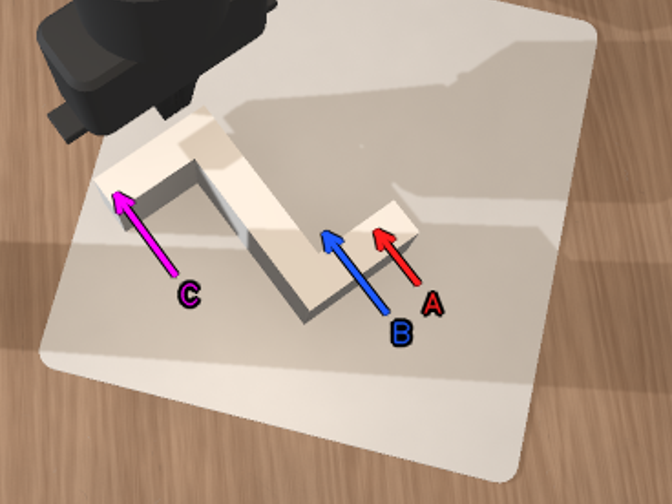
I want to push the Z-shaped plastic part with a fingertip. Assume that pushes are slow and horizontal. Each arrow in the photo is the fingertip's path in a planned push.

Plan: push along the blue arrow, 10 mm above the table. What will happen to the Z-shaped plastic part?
It slides, and turns counterclockwise by about 5° (seen from above).
